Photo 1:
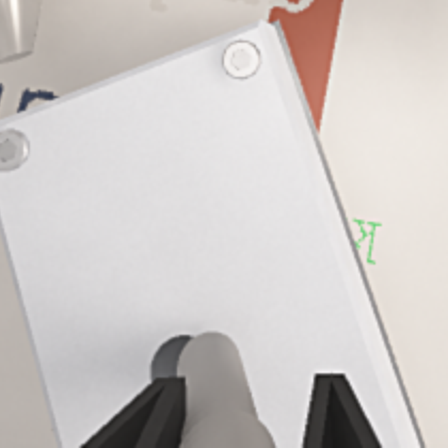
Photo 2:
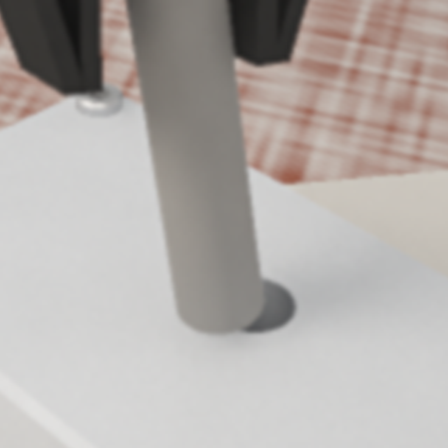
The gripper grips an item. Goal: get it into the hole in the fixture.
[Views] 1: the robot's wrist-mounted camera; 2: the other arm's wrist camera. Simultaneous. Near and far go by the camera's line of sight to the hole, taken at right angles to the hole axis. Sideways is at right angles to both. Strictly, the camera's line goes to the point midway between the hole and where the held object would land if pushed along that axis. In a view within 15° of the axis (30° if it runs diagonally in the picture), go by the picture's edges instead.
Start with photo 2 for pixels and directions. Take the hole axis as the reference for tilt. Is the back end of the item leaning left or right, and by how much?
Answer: Left, 8°
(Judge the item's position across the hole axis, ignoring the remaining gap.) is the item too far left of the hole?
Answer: yes
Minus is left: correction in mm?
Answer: 4 mm
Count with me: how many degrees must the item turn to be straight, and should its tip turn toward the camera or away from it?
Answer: 6 degrees, toward the camera.
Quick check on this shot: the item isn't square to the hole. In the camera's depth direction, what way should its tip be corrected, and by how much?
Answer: Toward the camera, 6°
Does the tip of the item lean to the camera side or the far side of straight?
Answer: It leans to the far side, by 6°.
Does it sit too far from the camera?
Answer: No.
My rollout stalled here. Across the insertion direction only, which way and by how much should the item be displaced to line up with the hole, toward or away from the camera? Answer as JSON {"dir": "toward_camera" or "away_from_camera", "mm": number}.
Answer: {"dir": "away_from_camera", "mm": 3}
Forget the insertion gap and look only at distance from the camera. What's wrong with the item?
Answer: Too close to the camera.
